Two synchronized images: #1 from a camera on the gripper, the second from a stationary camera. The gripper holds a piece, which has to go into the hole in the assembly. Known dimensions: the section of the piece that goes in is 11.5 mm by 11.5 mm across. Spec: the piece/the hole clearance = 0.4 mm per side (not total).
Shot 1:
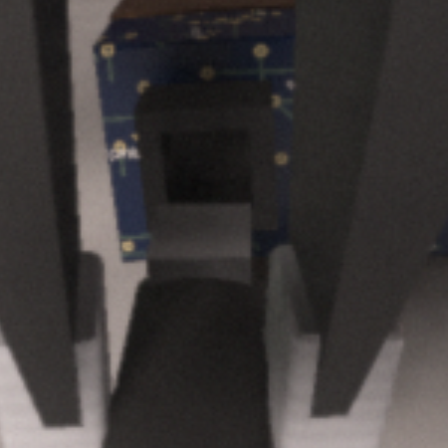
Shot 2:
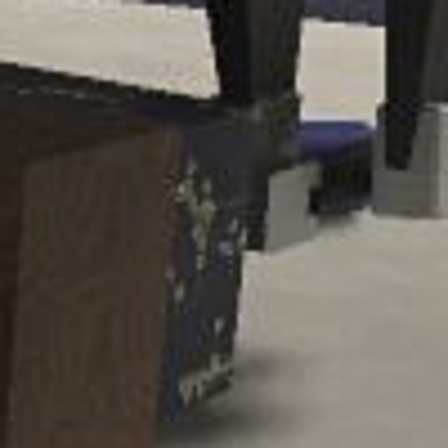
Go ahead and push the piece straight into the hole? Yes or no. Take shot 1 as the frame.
No. Shift the piece 0.8 mm left and 4.2 mm towards the camera. Then push it straight in.
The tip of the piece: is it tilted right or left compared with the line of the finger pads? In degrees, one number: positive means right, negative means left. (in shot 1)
7
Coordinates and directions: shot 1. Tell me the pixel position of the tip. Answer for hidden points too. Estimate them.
[206, 243]
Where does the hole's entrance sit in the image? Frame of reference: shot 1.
[207, 171]
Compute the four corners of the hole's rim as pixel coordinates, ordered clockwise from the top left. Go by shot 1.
[159, 133], [249, 129], [253, 209], [168, 212]
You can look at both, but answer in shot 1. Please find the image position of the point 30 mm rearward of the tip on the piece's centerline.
[191, 381]
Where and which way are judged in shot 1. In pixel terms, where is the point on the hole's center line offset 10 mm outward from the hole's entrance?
[204, 200]
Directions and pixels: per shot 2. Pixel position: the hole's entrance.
[187, 193]
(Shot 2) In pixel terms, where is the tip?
[232, 209]
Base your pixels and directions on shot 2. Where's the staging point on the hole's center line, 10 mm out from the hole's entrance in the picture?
[223, 182]
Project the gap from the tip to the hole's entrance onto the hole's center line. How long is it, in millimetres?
13.7 mm
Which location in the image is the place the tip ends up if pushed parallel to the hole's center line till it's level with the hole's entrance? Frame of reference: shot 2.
[183, 224]
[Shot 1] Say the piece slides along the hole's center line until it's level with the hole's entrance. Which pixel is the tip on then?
[210, 199]
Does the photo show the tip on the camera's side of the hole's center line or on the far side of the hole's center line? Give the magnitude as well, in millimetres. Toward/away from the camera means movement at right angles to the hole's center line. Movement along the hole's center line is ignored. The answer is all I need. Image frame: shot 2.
far side, 1.9 mm
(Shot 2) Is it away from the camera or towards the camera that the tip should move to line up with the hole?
towards
